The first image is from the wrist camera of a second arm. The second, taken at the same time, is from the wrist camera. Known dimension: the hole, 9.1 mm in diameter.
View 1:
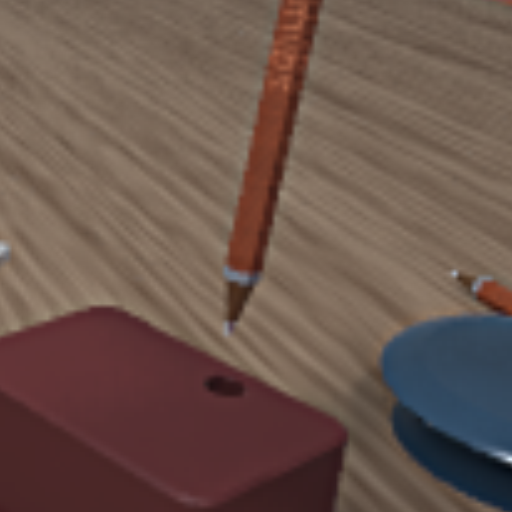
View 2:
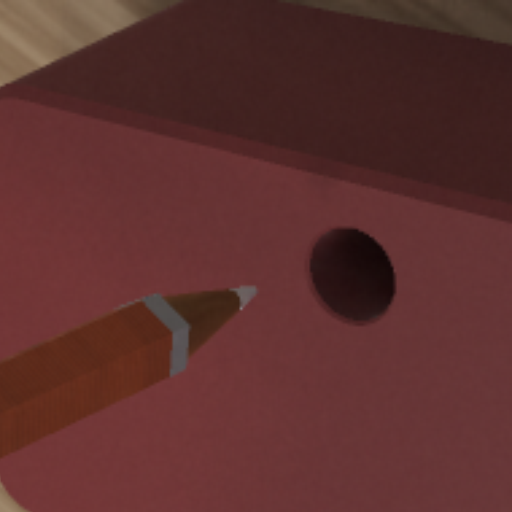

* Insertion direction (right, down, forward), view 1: [-0.05, 0.92, 0.39]
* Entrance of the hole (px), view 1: (224, 385)
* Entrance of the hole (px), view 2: (349, 275)
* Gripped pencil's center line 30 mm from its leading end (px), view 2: (27, 395)
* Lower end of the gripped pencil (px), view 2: (253, 290)
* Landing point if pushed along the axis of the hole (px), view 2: (327, 247)
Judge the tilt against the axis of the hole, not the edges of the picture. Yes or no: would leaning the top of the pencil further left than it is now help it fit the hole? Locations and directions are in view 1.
yes
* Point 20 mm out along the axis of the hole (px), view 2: (209, 360)
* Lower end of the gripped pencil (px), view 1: (228, 335)
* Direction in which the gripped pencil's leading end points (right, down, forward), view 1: [-0.13, 0.93, 0.34]
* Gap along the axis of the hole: 11 mm
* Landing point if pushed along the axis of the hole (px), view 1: (222, 378)
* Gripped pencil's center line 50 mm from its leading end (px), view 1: (276, 115)
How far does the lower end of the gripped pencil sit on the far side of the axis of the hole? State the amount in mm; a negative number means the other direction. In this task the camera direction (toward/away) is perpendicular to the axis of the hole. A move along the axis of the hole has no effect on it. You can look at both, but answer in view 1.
3
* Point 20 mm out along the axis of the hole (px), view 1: (237, 303)
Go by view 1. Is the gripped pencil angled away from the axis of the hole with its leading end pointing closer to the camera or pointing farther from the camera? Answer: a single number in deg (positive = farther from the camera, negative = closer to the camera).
-4
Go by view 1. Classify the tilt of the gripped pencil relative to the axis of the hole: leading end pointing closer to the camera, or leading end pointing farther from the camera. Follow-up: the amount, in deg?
Closer, 4 deg
